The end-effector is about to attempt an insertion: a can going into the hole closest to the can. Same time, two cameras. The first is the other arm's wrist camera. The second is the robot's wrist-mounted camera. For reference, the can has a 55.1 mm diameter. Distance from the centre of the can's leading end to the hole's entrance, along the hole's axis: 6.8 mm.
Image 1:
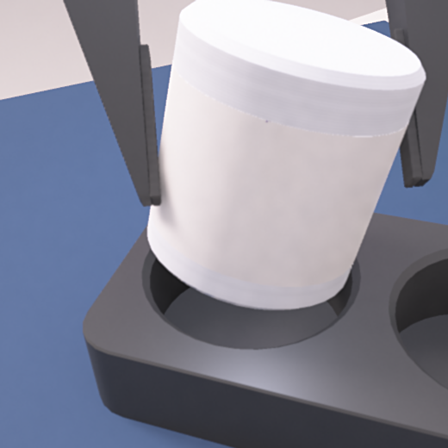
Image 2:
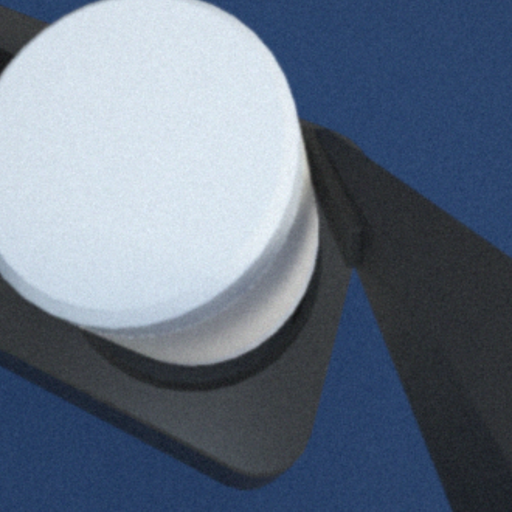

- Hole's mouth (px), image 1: (250, 268)
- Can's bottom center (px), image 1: (247, 251)
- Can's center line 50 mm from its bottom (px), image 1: (297, 66)
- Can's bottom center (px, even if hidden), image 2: (193, 225)
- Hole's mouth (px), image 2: (187, 239)
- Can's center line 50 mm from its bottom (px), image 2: (135, 149)
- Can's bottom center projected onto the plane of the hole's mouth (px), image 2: (191, 236)
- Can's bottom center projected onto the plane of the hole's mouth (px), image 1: (247, 270)
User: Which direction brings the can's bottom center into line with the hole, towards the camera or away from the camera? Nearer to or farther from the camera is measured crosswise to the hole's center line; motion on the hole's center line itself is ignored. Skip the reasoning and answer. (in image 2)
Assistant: Towards
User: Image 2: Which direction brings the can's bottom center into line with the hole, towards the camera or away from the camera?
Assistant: Towards
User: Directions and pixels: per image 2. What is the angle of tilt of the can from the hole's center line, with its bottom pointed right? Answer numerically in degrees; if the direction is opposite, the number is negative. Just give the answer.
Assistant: 13
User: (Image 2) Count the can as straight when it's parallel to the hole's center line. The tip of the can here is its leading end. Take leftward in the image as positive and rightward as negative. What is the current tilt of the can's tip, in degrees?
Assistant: -13°
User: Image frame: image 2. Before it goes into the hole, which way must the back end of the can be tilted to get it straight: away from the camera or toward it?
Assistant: The back end must be tilted 8° away from the camera.
